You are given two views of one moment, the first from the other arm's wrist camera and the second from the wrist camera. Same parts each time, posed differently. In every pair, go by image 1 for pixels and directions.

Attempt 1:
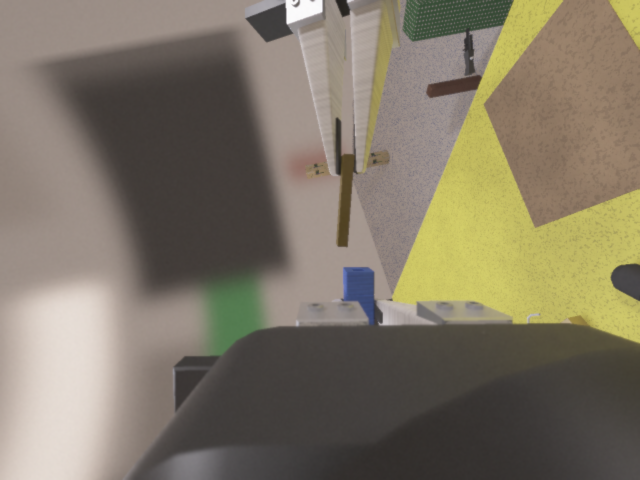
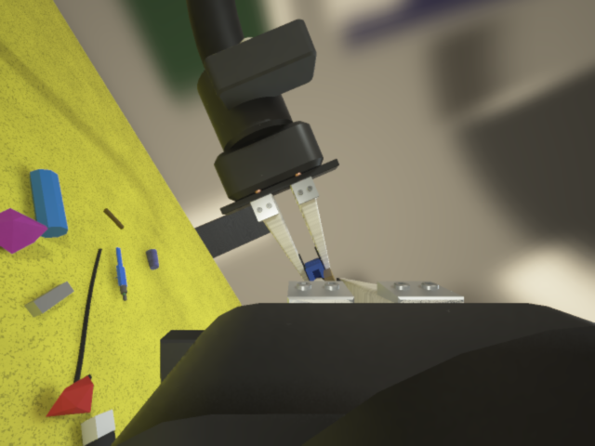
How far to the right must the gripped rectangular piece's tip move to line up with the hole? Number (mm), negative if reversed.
8.2

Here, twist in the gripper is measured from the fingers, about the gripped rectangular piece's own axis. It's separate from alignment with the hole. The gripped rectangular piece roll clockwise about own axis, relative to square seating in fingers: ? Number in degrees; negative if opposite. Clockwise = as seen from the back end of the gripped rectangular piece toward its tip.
-25.2

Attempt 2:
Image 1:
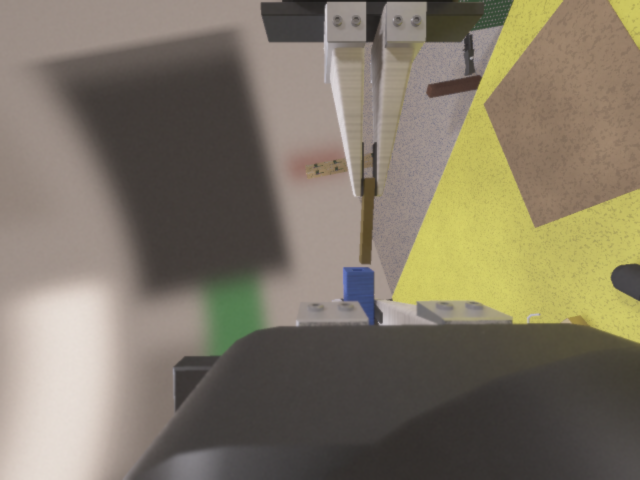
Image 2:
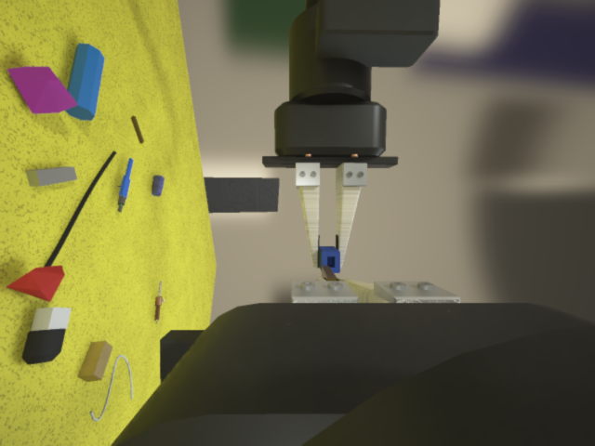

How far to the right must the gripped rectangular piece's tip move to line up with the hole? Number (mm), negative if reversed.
-3.5

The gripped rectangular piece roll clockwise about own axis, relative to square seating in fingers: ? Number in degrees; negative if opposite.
0.1

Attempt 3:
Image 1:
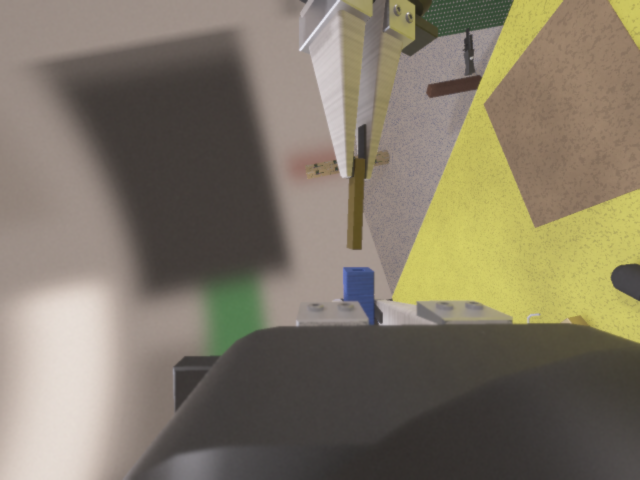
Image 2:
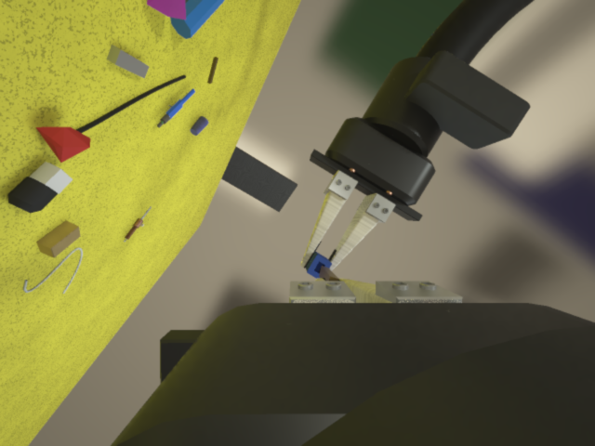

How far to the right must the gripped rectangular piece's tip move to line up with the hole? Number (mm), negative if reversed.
1.9

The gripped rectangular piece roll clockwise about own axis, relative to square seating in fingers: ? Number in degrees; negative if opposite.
15.8
